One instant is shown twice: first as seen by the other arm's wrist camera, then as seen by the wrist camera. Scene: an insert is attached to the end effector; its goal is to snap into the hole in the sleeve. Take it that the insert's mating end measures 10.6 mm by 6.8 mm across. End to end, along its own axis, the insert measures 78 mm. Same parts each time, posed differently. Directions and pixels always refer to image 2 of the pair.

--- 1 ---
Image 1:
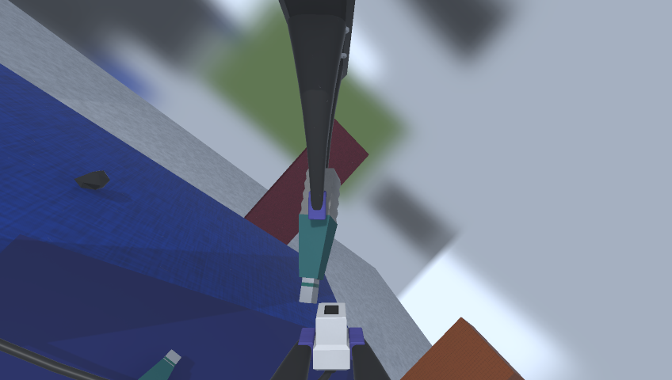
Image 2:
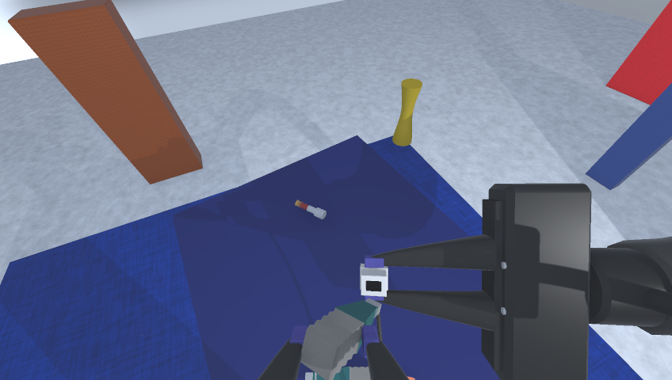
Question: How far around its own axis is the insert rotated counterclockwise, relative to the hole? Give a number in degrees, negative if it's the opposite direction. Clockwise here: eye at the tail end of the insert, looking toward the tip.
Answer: -14

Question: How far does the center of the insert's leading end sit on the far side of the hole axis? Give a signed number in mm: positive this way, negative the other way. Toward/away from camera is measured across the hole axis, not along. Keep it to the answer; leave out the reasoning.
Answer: 13

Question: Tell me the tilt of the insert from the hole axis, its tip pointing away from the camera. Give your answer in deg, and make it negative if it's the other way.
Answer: 6

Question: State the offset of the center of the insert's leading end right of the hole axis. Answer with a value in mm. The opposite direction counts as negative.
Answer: 1

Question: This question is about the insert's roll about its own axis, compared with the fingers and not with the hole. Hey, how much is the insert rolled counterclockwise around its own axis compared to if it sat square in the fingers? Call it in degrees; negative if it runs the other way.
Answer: -16
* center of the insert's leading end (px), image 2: (374, 305)

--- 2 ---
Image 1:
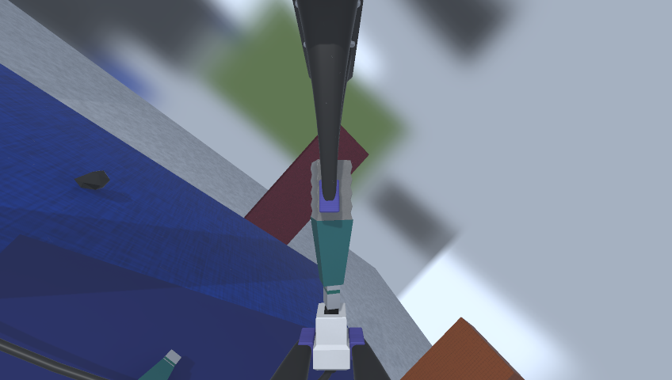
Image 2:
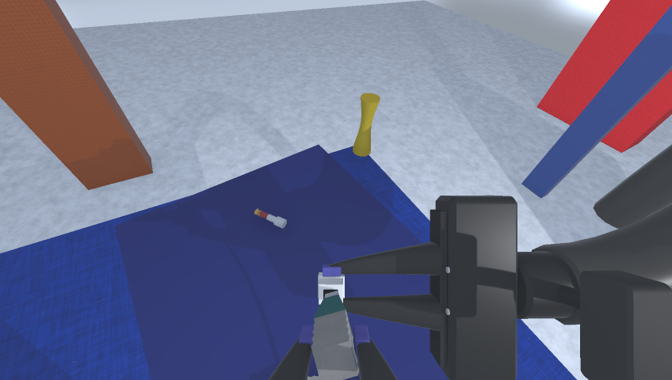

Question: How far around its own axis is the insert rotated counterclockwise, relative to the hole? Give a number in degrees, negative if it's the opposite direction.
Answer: 15

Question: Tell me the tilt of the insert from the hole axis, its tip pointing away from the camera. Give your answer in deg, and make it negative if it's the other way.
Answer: 0

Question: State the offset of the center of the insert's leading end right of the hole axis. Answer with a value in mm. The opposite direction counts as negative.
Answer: 1

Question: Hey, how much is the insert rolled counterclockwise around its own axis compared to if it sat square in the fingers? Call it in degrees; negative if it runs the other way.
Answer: 14
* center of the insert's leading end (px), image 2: (332, 296)

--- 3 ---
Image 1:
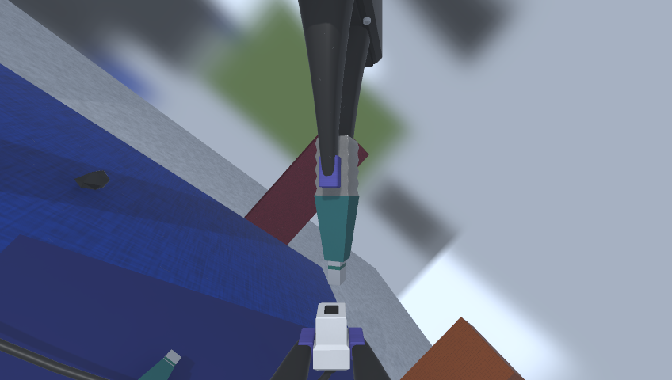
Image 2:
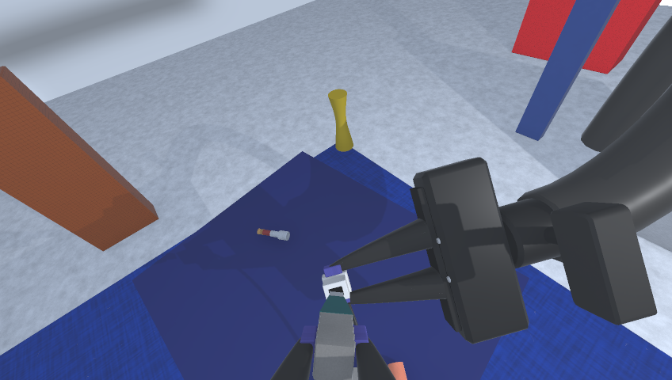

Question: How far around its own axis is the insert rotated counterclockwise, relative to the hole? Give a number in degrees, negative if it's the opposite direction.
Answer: -20

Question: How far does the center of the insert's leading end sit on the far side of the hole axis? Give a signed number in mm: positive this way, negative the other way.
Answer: -3

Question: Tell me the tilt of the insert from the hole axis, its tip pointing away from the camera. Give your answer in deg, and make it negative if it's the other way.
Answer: 1

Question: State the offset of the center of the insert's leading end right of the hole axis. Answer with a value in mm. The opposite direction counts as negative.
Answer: 0

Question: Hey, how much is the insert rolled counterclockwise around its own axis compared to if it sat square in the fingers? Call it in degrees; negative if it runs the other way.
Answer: -5
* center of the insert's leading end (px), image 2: (336, 296)

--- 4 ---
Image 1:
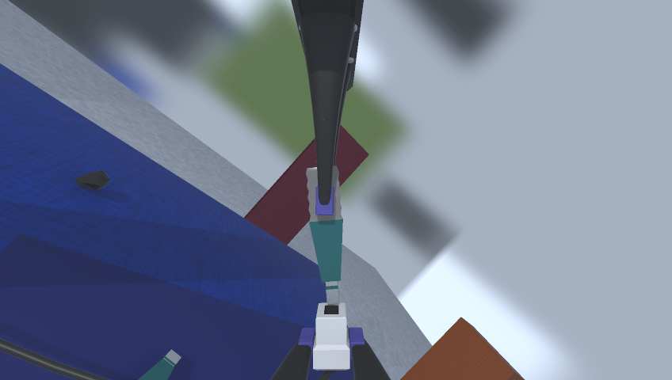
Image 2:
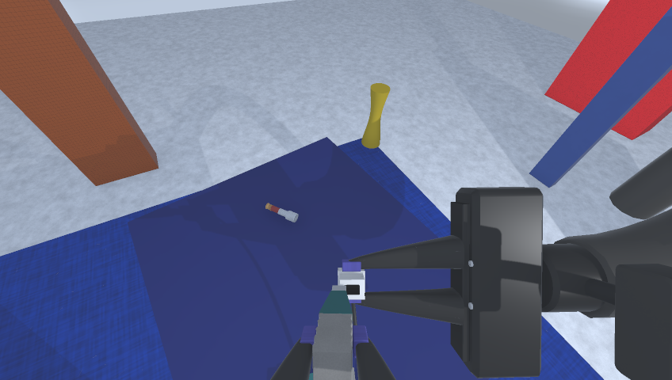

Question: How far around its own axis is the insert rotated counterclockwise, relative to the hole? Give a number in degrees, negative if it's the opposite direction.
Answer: 0

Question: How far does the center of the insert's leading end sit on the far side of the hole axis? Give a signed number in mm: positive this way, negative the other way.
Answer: -1

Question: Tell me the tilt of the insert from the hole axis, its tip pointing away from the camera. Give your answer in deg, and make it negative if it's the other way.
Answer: -4

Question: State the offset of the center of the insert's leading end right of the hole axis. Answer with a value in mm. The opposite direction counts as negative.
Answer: -10

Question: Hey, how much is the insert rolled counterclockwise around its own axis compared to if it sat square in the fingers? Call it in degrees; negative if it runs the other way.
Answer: 0
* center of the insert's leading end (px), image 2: (339, 289)

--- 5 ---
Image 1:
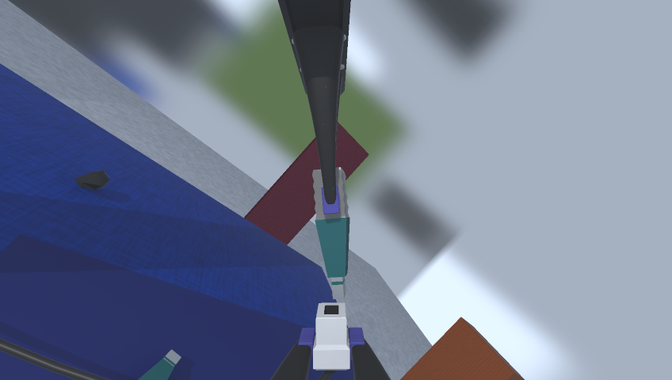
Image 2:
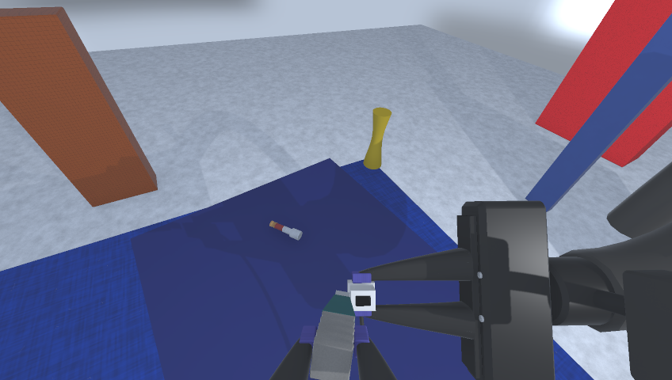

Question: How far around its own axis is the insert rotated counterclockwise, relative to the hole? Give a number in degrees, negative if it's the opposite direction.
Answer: -8

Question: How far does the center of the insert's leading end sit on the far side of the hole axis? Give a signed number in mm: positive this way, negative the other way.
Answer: -7

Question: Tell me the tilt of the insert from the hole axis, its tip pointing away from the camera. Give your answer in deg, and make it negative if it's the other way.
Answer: -4

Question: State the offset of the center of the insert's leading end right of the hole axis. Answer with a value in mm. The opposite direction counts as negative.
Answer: -15

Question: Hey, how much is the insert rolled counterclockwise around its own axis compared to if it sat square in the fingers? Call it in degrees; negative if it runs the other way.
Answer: -8
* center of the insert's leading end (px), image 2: (342, 295)

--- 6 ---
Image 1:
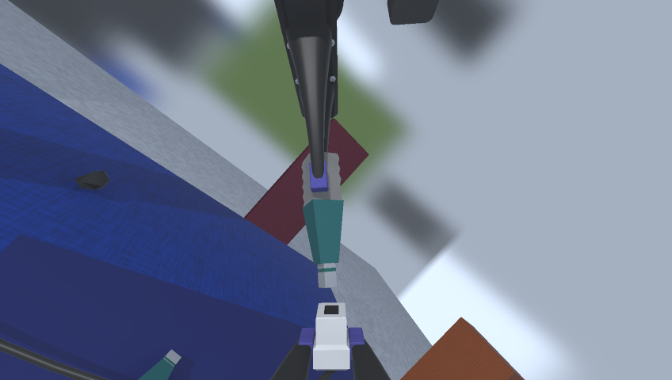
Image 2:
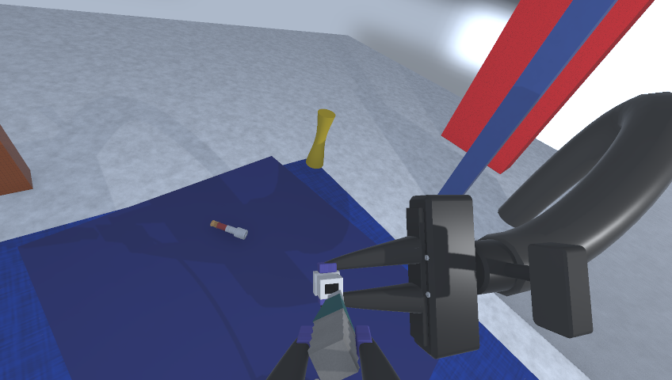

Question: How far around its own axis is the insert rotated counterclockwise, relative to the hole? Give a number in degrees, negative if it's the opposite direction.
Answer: 25

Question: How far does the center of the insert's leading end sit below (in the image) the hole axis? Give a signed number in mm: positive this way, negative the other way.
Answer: 2

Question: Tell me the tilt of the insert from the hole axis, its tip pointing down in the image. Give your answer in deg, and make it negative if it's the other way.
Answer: -4

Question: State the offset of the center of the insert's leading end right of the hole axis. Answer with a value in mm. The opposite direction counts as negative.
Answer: 0

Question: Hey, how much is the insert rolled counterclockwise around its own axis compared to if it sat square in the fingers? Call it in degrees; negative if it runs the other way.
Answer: 25
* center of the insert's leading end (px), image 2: (335, 296)
